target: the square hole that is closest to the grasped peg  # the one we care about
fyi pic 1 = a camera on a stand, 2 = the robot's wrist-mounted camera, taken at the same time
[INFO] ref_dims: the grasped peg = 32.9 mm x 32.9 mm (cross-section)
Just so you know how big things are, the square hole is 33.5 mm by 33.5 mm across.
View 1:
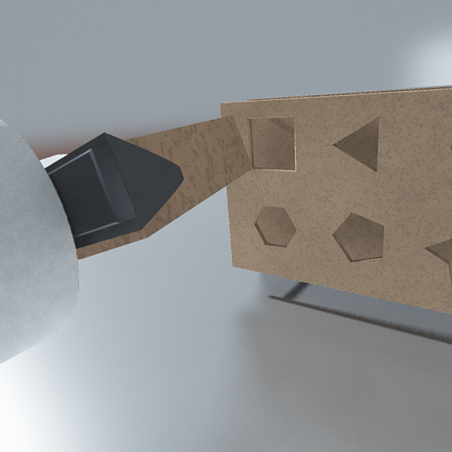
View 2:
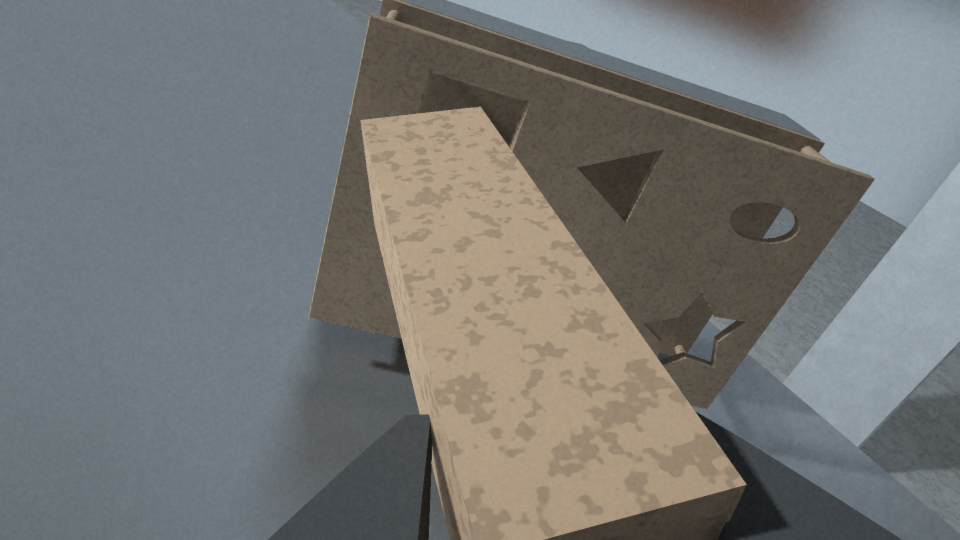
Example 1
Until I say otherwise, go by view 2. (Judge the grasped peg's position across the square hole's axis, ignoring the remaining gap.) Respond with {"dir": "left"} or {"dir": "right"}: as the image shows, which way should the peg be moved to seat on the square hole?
{"dir": "right"}

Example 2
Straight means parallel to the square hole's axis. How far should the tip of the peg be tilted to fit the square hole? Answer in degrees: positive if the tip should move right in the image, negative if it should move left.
+15°

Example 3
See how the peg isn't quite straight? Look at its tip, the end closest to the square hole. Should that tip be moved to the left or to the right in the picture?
Right

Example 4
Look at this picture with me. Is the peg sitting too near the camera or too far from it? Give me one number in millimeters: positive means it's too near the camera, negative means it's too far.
+3.9 mm

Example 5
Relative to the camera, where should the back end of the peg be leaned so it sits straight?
Toward the camera

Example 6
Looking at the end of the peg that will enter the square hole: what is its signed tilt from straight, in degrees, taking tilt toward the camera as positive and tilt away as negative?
3°

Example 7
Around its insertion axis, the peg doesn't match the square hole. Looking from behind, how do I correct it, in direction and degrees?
Clockwise by 19°

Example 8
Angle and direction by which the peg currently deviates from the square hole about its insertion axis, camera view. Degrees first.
19° counterclockwise
